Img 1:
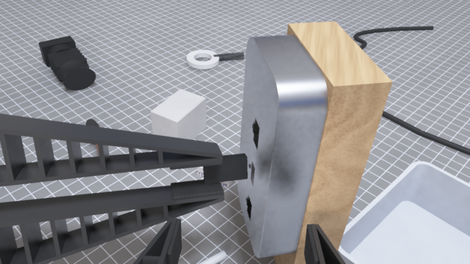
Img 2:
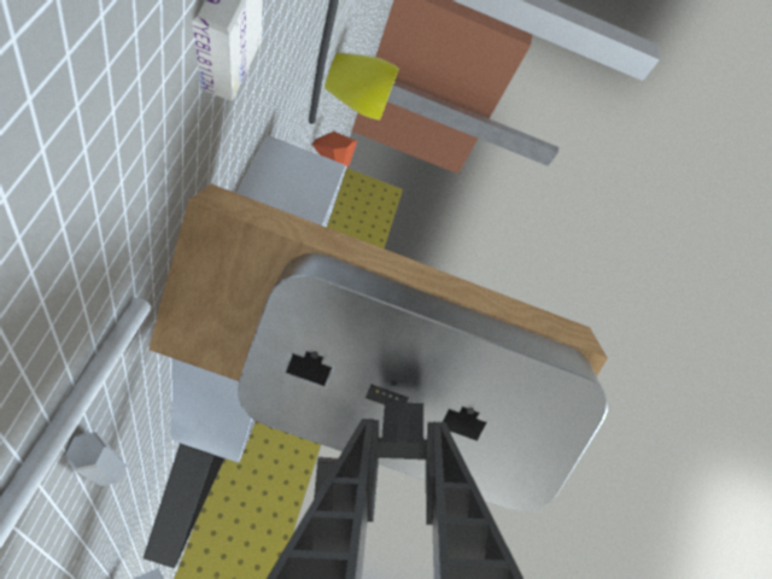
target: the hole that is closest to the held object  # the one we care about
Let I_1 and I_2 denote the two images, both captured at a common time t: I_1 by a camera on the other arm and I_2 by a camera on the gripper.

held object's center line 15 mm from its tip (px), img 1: (214, 169)
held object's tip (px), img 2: (403, 408)
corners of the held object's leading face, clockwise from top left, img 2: (384, 400), (423, 402), (423, 416), (384, 414)
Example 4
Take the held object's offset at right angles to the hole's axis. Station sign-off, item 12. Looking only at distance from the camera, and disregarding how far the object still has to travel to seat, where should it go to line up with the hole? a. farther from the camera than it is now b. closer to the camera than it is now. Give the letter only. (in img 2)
b
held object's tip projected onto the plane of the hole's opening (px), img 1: (253, 165)
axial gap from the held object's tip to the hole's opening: 3.1 mm
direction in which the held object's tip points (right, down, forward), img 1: [0.98, -0.09, 0.18]
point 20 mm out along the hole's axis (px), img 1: (210, 178)
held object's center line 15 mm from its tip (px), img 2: (402, 440)
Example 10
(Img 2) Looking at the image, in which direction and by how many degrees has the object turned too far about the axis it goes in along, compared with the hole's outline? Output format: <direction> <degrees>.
counterclockwise 20
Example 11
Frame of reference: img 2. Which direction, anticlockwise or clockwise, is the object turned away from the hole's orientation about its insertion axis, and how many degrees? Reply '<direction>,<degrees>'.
anticlockwise,20
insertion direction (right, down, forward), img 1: [0.98, -0.09, 0.18]
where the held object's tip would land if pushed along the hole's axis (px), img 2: (404, 402)
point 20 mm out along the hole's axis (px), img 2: (383, 439)
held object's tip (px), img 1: (246, 166)
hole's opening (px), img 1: (252, 174)
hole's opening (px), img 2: (386, 397)
